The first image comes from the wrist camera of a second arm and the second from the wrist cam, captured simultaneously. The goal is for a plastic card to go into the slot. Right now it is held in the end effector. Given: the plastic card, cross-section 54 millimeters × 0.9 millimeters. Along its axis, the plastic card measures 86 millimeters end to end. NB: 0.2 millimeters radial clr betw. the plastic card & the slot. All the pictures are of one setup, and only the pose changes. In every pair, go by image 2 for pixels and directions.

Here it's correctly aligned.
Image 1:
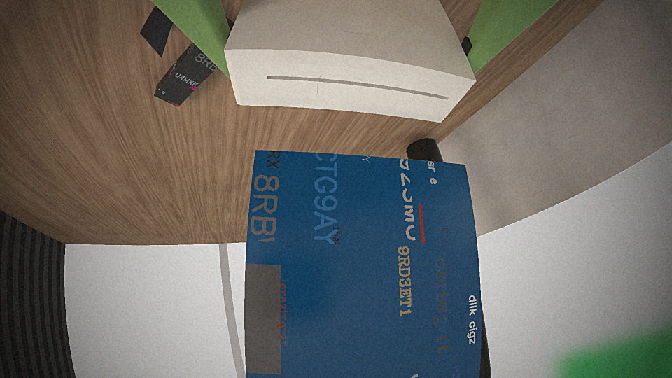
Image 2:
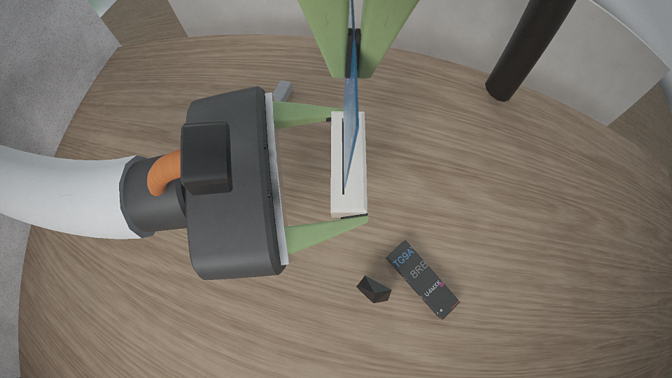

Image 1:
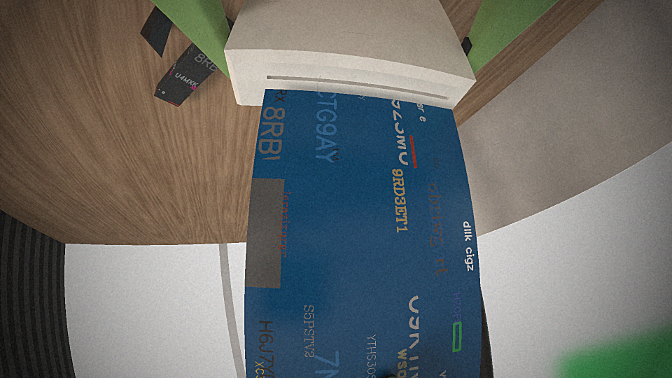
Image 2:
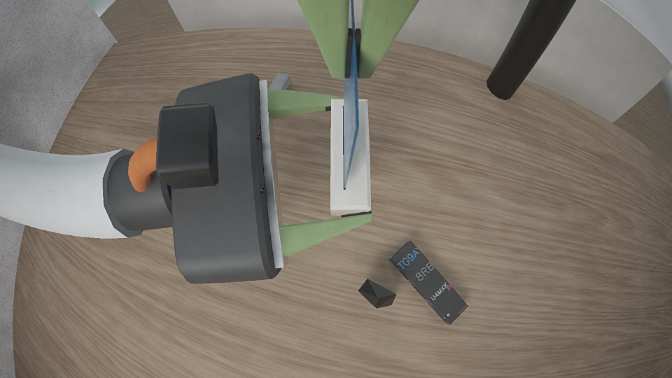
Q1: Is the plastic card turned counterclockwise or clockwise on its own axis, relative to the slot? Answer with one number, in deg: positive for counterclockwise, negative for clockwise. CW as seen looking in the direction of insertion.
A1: 0.0
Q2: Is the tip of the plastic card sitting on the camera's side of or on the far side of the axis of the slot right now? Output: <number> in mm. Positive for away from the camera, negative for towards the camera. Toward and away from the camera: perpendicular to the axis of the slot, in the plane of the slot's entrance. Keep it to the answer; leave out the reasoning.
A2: 0.0
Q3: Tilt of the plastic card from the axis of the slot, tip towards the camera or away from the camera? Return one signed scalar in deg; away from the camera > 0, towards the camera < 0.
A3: 0.0
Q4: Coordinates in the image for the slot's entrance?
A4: (344,145)

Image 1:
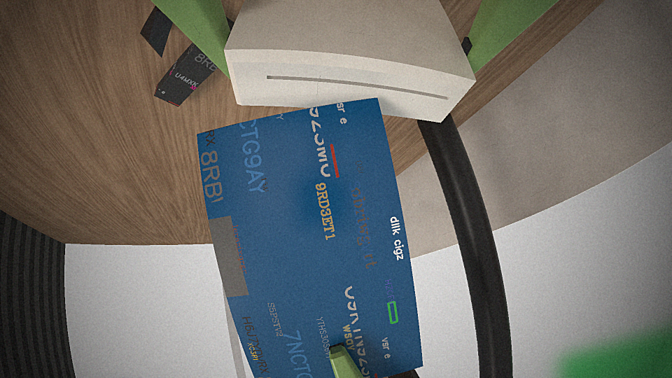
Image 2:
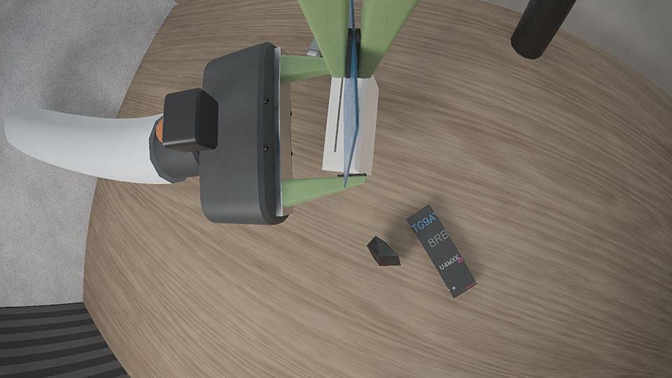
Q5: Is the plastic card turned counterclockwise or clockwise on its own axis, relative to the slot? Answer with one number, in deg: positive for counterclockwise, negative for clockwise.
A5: 7.5
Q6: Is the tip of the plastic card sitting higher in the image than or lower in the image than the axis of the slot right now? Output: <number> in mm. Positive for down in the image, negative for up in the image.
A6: 22.5
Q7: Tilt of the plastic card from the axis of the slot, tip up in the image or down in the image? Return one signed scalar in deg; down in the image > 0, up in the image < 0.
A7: 11.4
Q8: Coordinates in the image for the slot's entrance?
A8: (339,110)

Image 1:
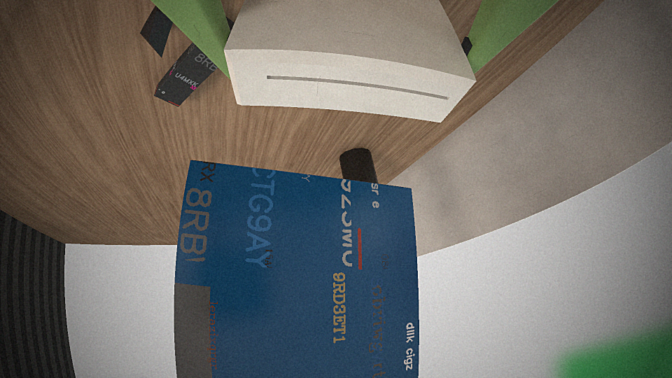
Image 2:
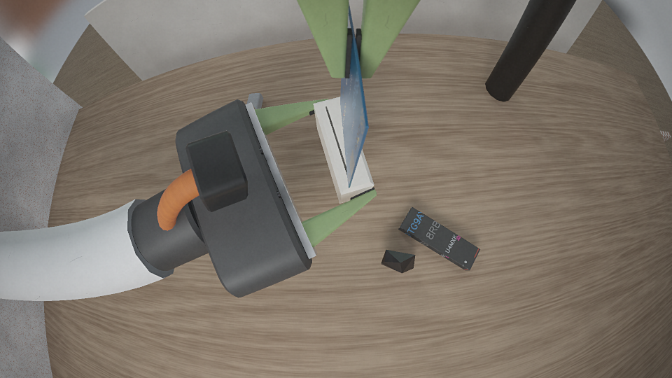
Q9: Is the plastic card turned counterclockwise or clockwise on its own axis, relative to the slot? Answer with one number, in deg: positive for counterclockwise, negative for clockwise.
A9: -11.9
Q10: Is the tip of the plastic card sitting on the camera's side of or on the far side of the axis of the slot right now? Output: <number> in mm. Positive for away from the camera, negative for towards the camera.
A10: -12.8
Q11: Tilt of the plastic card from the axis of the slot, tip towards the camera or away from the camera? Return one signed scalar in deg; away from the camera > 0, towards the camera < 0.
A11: 0.0
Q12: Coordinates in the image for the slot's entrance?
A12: (336,139)

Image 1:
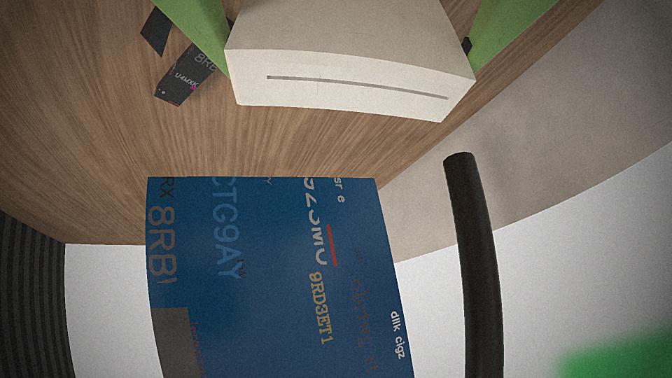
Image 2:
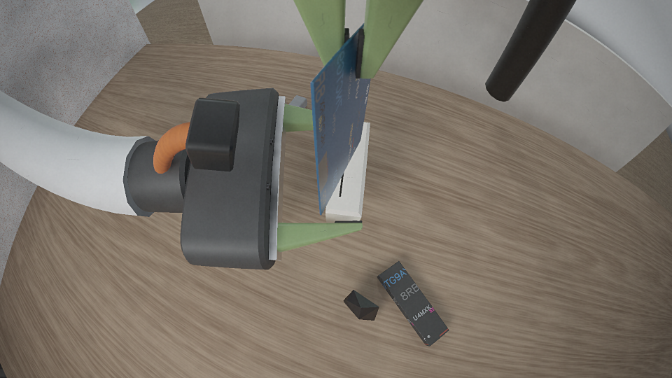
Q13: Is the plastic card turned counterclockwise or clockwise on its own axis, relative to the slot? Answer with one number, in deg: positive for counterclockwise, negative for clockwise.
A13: -17.8
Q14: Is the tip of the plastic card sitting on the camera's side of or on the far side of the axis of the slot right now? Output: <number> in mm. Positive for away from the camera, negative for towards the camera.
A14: -22.5
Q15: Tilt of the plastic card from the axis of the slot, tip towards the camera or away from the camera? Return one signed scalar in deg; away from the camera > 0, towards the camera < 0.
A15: -9.9
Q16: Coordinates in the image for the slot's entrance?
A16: (344,159)
